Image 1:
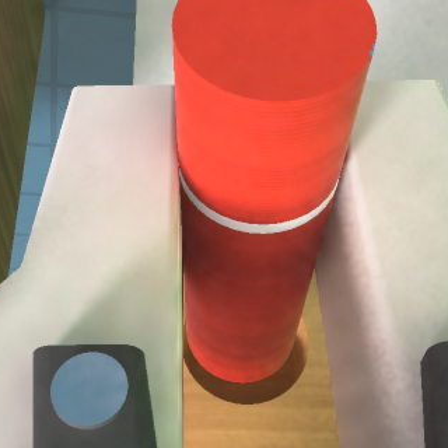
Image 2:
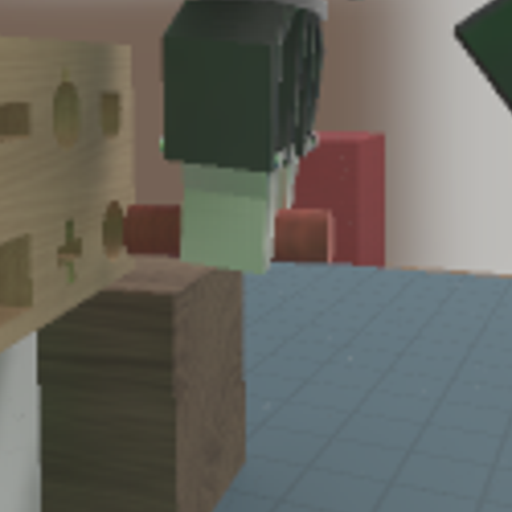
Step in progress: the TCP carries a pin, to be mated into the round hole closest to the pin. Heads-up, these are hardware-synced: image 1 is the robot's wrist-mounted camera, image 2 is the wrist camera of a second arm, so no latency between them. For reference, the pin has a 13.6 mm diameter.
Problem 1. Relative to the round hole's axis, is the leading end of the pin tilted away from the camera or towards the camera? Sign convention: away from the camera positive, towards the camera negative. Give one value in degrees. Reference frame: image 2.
0

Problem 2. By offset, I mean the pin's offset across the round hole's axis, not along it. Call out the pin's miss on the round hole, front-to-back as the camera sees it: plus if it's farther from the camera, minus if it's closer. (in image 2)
+0.7 mm

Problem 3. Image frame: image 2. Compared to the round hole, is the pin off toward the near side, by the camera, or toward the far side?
Toward the far side, 0.7 mm.

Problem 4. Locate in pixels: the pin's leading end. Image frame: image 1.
(240, 329)

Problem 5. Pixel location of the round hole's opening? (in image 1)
(244, 340)

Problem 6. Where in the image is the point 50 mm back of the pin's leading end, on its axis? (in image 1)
(270, 54)

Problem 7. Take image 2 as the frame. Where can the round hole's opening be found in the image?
(113, 230)

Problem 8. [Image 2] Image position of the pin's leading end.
(131, 229)

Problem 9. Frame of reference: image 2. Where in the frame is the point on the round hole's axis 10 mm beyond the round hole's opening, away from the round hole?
(148, 232)

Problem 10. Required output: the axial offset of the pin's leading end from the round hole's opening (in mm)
4.7 mm

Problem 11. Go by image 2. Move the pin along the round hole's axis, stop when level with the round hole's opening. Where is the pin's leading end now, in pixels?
(114, 229)

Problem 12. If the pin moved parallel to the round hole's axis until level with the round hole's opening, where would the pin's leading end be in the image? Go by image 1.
(238, 343)
